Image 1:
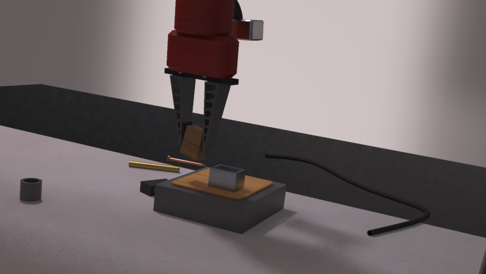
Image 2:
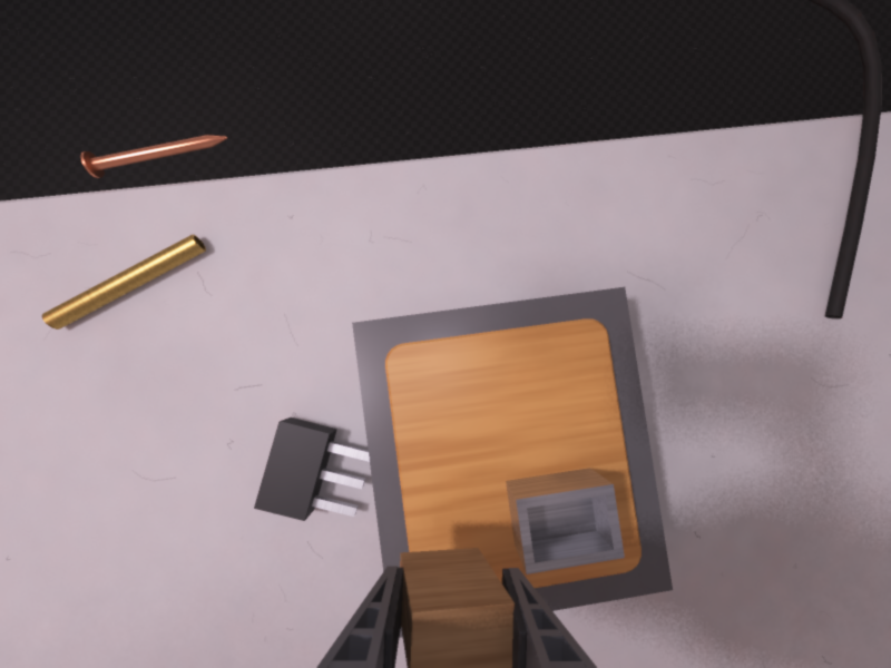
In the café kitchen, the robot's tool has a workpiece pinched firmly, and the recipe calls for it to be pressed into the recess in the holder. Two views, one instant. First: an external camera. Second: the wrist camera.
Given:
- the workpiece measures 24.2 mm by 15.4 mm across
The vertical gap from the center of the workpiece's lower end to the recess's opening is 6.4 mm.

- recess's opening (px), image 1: (227, 168)
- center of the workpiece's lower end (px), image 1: (191, 156)
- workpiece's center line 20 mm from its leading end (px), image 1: (196, 139)
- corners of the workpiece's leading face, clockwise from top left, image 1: (179, 152), (188, 151), (204, 159), (195, 160)
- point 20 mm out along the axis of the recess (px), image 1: (229, 151)
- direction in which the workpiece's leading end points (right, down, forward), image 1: [-0.27, 0.93, 0.25]
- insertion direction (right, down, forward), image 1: [-0.11, 0.98, 0.18]
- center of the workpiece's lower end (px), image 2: (439, 576)
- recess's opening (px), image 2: (570, 528)
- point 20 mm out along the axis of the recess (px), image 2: (592, 557)
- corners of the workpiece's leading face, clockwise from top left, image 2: (400, 552), (478, 547), (476, 599), (398, 606)
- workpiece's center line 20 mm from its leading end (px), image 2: (452, 612)
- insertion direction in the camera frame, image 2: [-0.05, 0.05, 1.00]
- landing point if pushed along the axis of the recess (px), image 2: (439, 565)
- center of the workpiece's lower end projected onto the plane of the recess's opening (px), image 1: (191, 161)
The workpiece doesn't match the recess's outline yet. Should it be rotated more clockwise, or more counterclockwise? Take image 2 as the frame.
It should be rotated more counterclockwise.
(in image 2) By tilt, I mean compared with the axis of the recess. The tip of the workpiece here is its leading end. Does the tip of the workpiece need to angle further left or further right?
Further right
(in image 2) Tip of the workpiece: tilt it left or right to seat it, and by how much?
Right by 10°
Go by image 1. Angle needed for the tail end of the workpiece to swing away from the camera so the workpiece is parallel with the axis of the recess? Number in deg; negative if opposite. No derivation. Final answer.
5
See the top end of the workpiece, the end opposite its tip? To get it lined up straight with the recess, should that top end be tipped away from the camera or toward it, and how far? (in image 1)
Away from the camera, 5 degrees.
